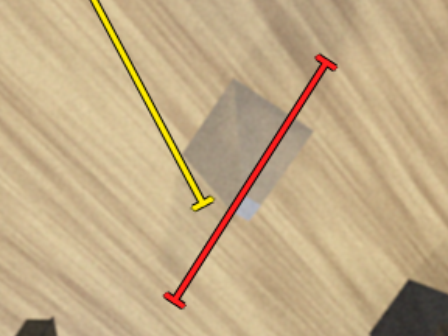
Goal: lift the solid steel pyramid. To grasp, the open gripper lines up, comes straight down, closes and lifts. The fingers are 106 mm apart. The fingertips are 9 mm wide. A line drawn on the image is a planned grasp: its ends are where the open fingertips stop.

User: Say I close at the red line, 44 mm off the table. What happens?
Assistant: It's held firmly, and lifts cleanly.
